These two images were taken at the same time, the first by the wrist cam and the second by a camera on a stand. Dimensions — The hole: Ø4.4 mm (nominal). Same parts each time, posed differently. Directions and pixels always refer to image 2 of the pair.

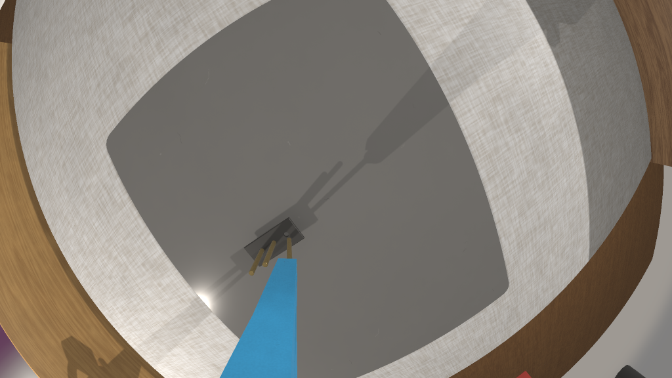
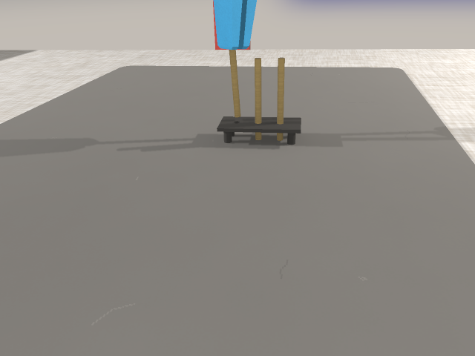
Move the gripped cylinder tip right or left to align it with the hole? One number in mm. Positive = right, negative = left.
-0.7
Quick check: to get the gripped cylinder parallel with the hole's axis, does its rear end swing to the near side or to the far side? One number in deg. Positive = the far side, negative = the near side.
-7
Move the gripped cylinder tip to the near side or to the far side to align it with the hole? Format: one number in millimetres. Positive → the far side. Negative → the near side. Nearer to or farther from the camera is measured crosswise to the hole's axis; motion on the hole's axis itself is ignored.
-4.3
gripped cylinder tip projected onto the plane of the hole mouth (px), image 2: (237, 119)
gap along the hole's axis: 2.1 mm

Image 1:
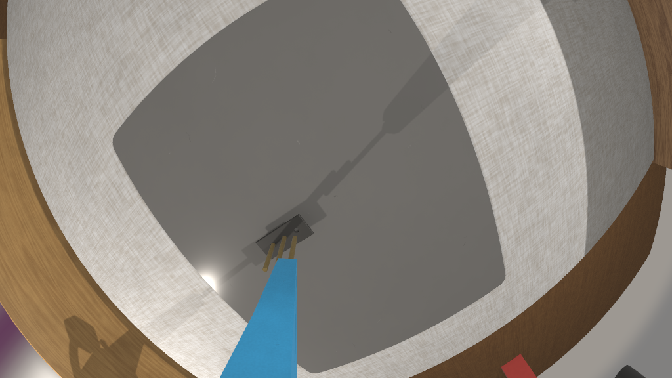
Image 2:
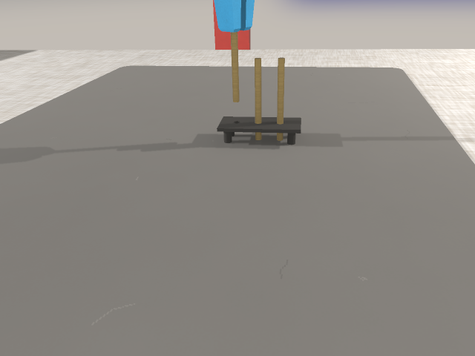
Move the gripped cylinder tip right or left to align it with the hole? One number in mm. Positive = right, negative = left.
0.0
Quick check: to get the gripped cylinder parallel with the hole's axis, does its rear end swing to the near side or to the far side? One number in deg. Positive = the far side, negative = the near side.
0
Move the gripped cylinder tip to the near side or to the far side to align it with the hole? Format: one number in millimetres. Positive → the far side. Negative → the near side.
0.0
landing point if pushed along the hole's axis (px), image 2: (236, 122)
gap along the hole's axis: 13.1 mm

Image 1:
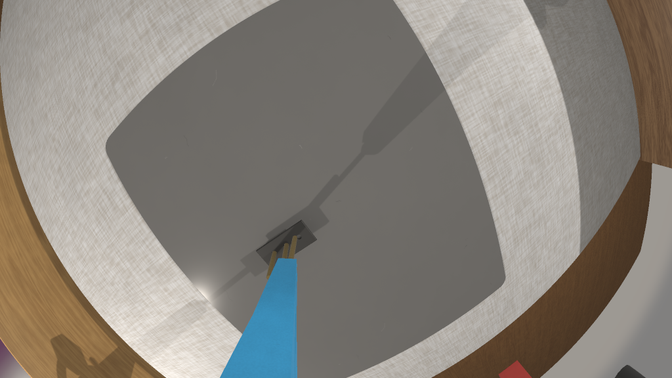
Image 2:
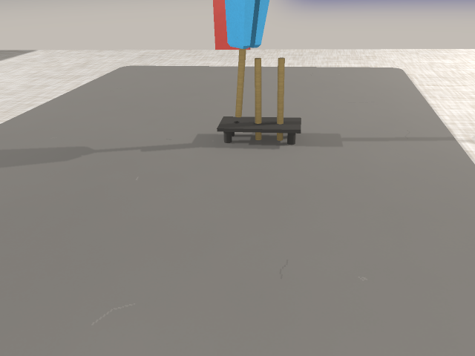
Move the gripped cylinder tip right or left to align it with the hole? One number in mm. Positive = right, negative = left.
-1.1
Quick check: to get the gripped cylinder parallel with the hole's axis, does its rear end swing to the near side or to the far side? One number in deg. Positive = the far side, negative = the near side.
-1
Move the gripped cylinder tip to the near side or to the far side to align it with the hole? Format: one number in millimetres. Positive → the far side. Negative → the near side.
3.4
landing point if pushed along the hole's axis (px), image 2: (238, 123)
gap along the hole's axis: 4.7 mm

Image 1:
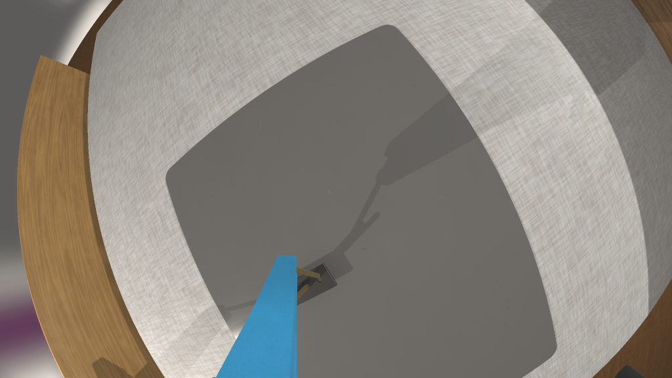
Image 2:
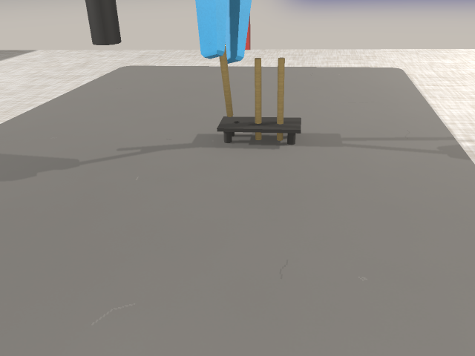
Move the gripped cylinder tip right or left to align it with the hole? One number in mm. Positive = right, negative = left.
4.0
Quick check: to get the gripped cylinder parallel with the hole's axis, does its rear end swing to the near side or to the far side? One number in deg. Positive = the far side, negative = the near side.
26
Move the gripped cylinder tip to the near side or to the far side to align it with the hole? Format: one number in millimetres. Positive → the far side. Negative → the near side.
3.8
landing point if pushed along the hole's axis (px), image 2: (230, 124)
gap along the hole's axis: 6.0 mm

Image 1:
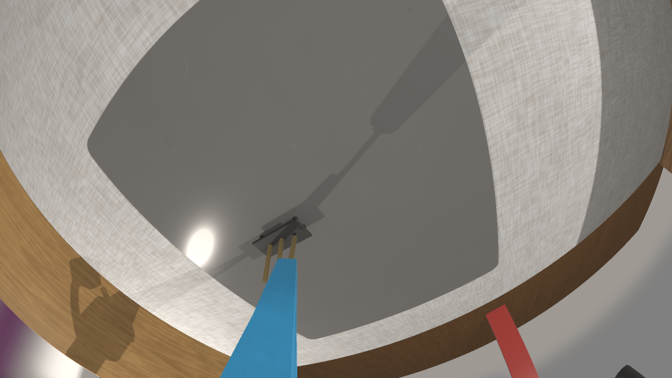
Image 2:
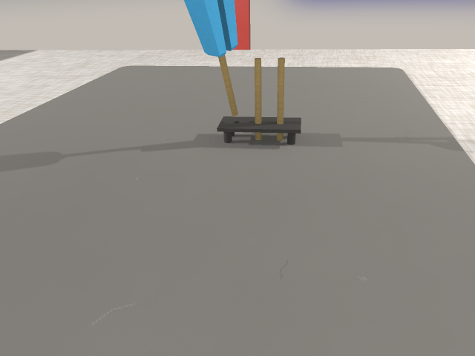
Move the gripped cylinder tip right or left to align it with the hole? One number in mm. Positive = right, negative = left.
1.0
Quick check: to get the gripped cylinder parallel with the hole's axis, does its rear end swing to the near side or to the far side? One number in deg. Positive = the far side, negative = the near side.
12
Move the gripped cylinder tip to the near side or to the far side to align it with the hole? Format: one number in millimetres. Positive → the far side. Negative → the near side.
-0.9
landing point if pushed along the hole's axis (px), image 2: (235, 121)
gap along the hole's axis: 4.8 mm

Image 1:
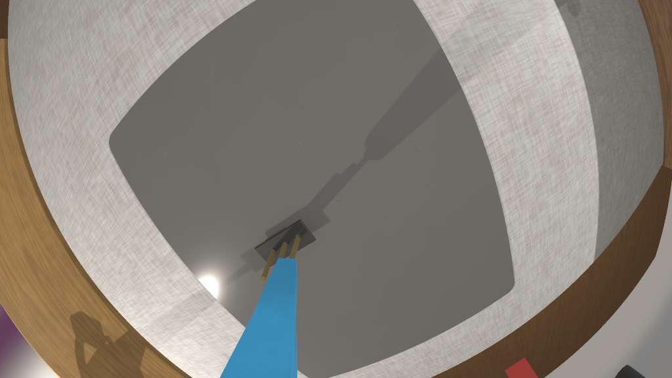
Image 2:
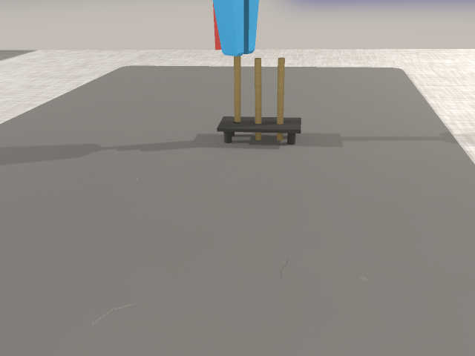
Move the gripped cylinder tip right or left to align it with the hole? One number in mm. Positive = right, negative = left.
-0.5
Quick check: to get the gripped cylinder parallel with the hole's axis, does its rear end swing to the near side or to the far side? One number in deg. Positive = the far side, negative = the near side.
2
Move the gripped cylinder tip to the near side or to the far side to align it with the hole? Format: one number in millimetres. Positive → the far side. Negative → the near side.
-1.1
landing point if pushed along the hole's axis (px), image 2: (237, 121)
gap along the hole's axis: 0.2 mm
